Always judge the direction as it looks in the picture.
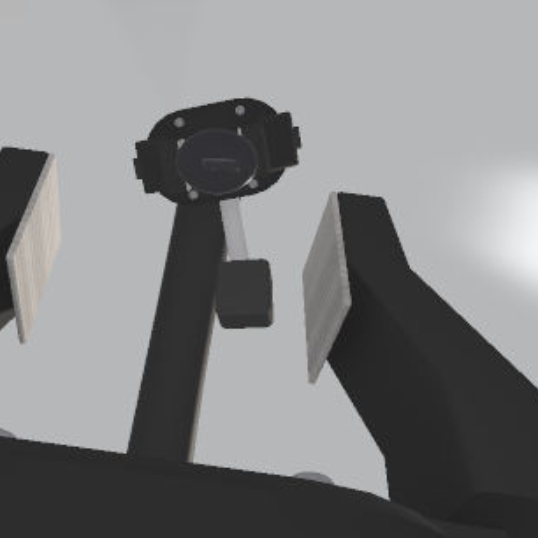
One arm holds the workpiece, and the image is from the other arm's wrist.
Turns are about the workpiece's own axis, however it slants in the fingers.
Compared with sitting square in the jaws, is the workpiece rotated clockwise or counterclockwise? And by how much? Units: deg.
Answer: Clockwise, 14 degrees
